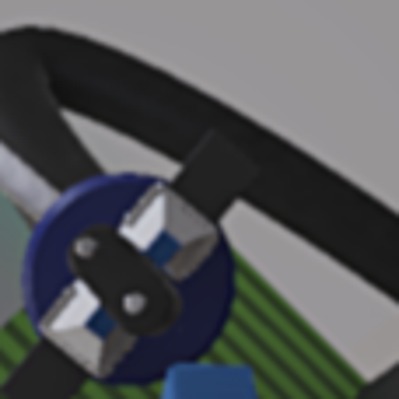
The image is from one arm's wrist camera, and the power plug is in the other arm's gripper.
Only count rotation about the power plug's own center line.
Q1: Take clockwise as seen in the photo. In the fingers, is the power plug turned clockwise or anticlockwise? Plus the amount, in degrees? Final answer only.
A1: Clockwise, 9.4 deg
